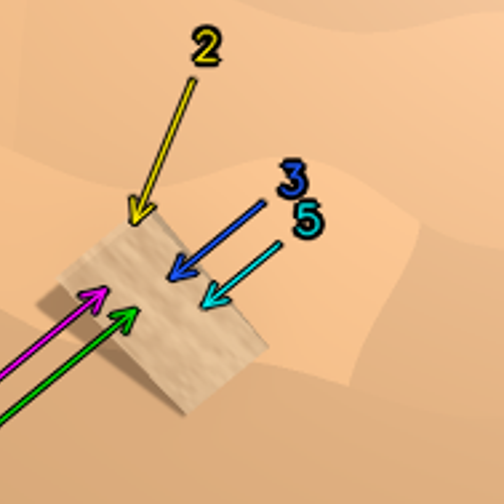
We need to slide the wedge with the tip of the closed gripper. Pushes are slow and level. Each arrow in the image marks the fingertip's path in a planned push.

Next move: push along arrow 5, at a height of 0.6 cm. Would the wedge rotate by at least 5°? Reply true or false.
true
